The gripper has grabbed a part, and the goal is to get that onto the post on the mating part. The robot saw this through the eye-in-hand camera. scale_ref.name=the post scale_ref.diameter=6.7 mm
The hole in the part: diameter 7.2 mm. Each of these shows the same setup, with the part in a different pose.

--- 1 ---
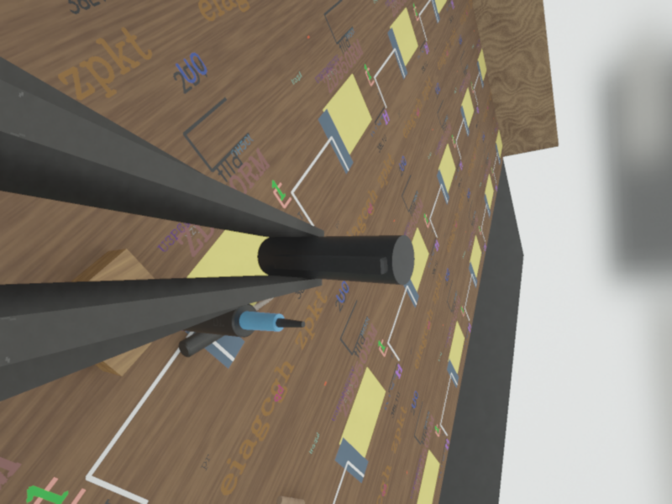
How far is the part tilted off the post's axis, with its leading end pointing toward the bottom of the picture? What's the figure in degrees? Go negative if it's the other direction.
-4
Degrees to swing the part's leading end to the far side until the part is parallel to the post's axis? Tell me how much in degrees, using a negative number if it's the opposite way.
-1
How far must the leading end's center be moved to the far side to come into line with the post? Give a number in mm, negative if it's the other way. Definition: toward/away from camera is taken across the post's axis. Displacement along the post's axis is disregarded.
+19.6
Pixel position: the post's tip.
[303, 324]
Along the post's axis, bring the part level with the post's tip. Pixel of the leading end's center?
[261, 257]

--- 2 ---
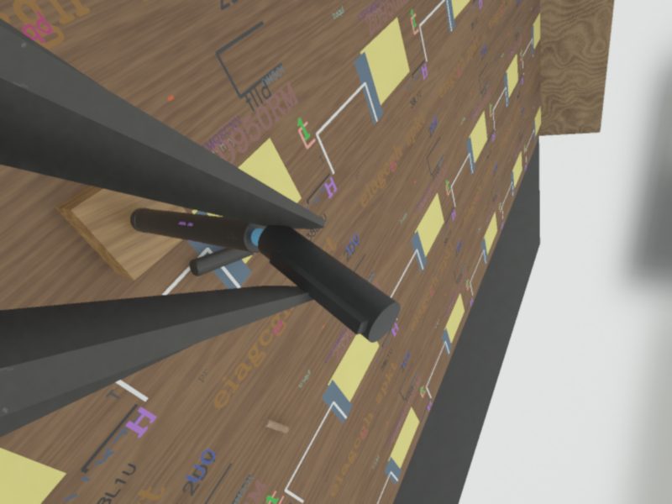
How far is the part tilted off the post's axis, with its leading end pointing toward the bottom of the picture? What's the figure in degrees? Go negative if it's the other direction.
-22
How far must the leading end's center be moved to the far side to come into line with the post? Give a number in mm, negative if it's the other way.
+23.1
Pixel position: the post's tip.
[312, 244]
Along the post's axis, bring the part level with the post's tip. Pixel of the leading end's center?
[261, 236]
